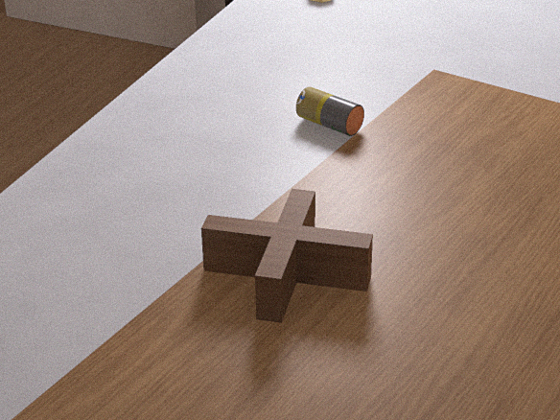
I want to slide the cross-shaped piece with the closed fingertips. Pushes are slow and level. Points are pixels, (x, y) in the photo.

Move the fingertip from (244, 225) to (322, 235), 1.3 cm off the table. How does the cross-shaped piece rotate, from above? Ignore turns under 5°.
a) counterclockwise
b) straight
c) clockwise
c
